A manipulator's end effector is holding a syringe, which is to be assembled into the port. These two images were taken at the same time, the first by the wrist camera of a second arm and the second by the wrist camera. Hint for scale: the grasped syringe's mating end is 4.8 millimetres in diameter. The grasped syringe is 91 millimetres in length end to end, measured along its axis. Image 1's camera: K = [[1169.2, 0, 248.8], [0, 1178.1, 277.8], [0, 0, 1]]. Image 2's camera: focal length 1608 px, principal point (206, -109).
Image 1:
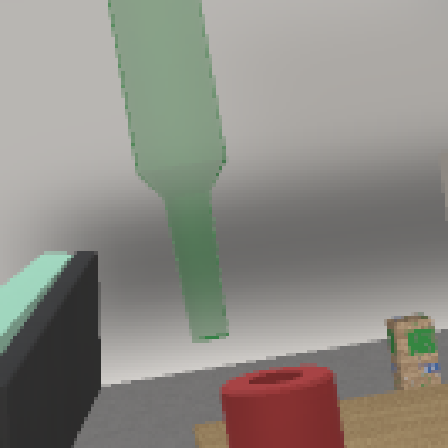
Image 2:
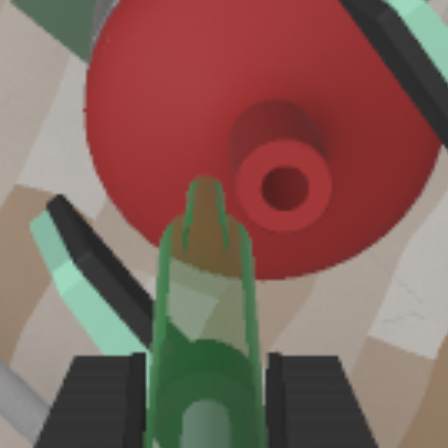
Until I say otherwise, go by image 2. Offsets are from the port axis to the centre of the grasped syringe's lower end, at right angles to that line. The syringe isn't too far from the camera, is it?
No, it isn't.
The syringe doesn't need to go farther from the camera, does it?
Yes, it does.
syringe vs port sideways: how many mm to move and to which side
8.9 mm, right
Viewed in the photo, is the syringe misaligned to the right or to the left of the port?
Left
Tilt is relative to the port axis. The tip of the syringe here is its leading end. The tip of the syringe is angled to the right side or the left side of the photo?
It is angled to the right side.
